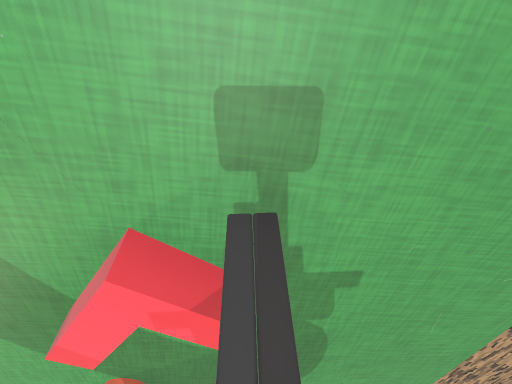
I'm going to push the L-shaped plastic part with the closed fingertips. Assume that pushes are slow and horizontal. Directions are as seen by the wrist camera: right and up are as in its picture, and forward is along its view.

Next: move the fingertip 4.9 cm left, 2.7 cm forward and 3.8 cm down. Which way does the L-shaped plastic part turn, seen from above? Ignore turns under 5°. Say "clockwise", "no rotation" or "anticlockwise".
no rotation

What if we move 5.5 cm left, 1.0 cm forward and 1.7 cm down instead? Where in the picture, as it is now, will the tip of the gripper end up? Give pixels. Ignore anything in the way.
(139, 263)

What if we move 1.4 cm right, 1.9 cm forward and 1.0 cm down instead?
(280, 244)
